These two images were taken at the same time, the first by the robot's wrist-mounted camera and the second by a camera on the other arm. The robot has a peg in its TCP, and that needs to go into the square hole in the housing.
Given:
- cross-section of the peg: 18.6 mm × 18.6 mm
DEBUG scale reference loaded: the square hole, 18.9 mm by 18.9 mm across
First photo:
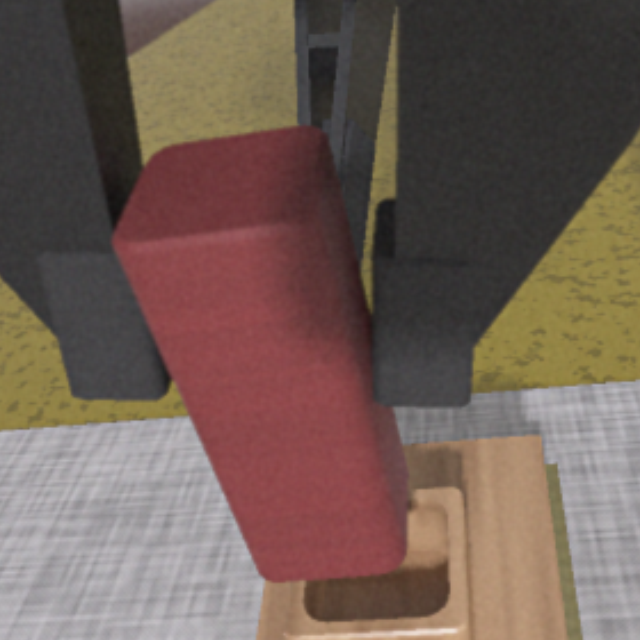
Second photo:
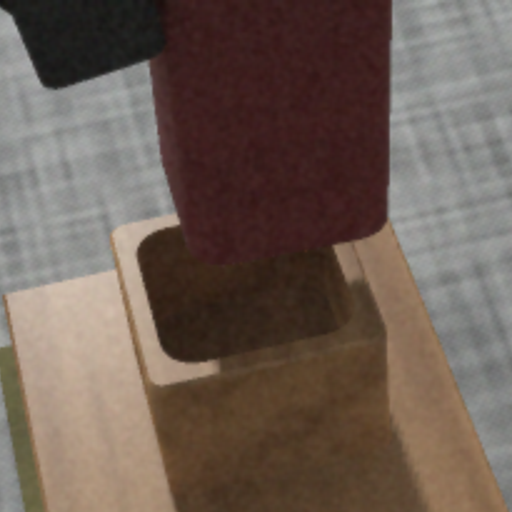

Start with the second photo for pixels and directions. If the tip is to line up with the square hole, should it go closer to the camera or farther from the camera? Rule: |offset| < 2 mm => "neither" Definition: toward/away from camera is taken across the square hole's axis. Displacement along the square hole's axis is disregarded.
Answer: neither

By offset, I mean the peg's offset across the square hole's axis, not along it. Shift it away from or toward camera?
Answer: Toward

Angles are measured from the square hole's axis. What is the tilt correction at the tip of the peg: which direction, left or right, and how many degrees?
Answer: Right, 2.3°
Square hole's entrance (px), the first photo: (377, 557)
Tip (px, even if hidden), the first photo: (335, 519)
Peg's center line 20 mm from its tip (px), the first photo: (298, 406)
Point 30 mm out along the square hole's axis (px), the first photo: (340, 394)
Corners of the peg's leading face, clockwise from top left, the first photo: (276, 473), (404, 460), (402, 571), (259, 583)
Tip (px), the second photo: (272, 189)
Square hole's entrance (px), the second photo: (243, 279)
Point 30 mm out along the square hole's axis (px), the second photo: (206, 12)
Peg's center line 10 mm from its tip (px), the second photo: (267, 100)
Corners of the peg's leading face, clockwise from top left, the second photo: (163, 147), (339, 115), (388, 234), (200, 270)
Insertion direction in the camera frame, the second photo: [0.07, 0.56, 0.82]
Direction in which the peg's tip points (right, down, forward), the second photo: [0.03, 0.57, 0.82]
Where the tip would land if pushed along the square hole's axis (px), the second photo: (280, 264)
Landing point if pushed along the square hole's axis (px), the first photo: (347, 564)
